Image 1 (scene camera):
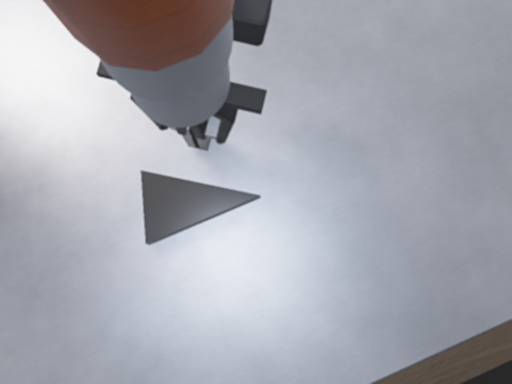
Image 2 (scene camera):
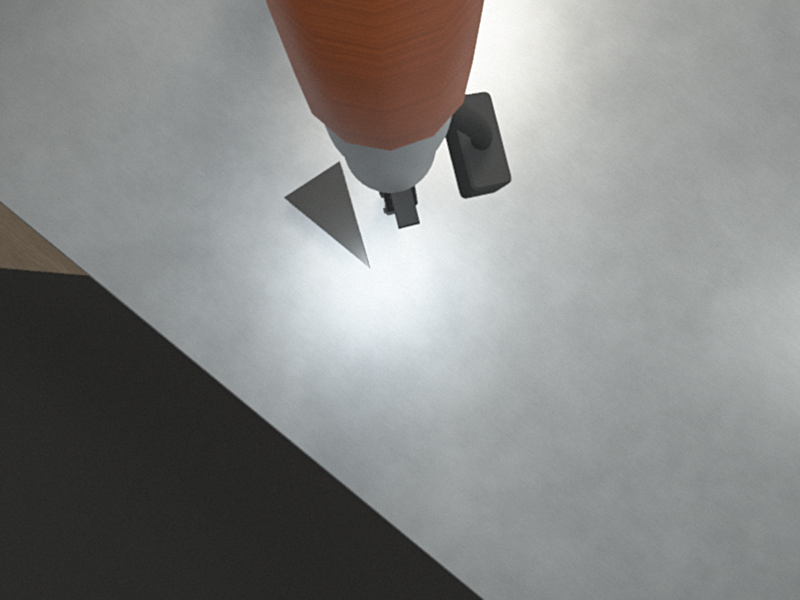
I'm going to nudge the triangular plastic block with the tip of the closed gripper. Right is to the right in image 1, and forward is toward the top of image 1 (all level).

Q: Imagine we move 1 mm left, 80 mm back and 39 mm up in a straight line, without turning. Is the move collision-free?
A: Yes
